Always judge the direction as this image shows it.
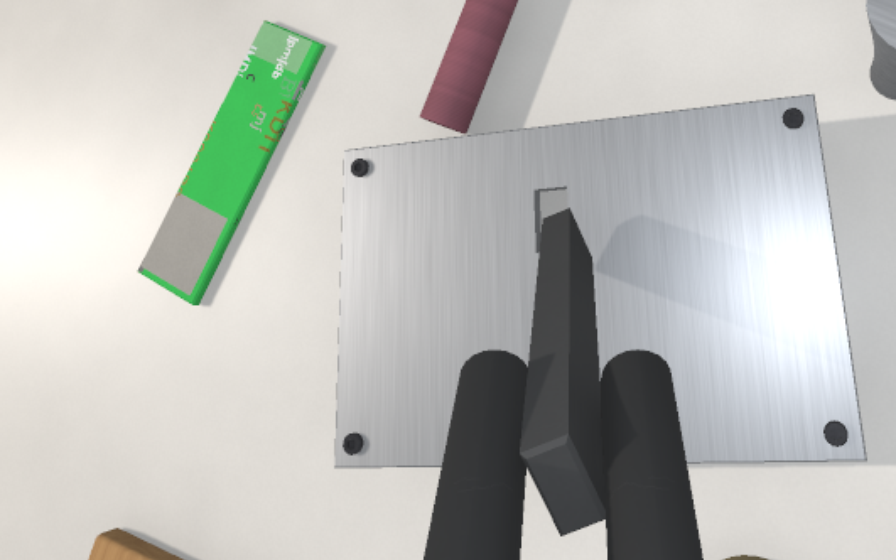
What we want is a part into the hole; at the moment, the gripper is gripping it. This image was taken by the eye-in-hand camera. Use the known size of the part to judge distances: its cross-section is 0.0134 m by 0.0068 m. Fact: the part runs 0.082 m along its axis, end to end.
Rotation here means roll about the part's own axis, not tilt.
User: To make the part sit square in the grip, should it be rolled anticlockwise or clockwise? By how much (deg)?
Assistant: clockwise, 24°
